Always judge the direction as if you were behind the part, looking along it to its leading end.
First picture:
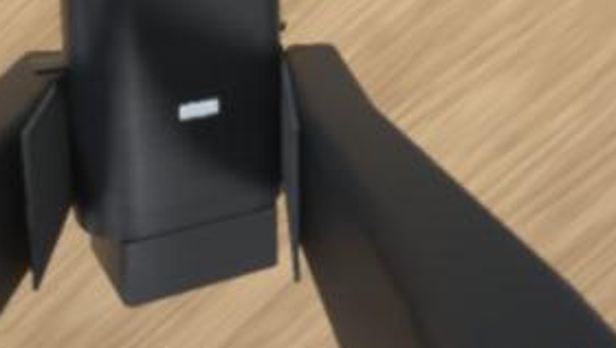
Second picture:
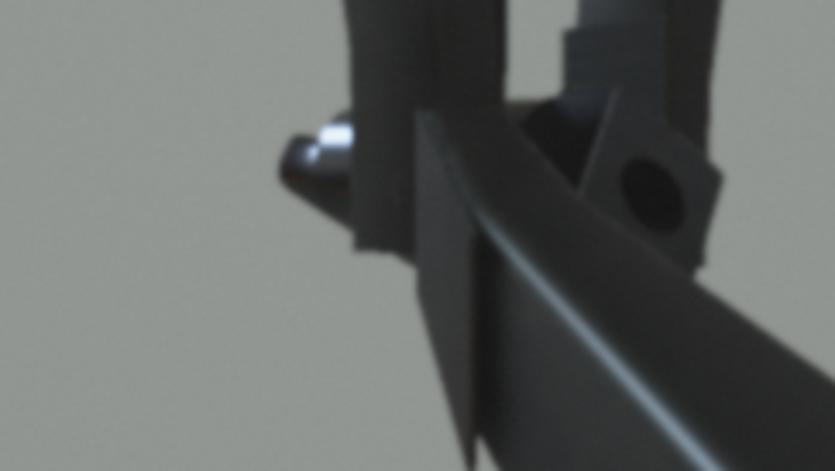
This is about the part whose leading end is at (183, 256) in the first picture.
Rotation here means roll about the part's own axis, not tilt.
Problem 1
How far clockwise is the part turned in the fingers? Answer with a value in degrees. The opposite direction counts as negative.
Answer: -25
